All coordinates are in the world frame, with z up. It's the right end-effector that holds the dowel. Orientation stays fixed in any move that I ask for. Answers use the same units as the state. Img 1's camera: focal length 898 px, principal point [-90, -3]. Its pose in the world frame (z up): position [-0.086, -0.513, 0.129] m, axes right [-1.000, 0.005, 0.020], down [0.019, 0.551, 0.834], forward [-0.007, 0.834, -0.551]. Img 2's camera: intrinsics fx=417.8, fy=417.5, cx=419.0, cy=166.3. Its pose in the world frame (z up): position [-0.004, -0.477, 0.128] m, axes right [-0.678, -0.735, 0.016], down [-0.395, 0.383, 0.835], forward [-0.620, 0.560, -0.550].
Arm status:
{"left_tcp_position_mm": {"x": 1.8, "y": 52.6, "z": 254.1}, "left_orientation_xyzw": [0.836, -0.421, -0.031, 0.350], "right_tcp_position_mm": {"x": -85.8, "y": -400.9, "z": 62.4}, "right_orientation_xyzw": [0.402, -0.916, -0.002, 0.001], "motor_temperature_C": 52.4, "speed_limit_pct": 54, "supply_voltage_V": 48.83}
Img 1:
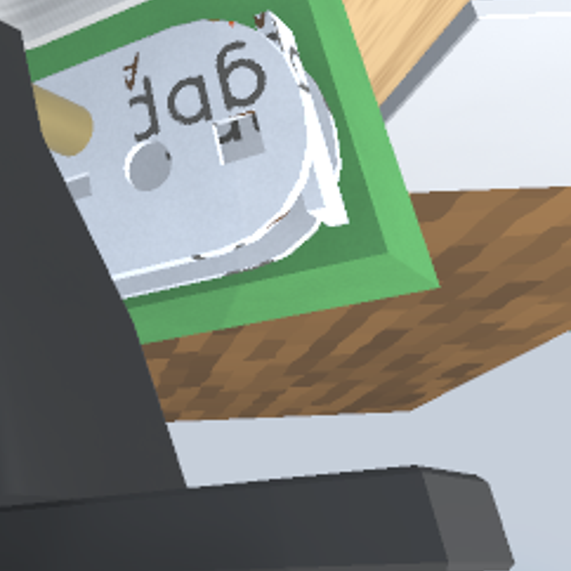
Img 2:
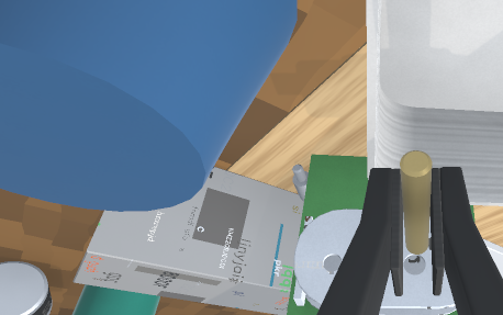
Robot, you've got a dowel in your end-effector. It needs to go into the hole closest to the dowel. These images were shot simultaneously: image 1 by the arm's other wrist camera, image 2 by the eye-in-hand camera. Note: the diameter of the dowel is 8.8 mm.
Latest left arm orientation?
[0.836, -0.421, -0.031, 0.350]
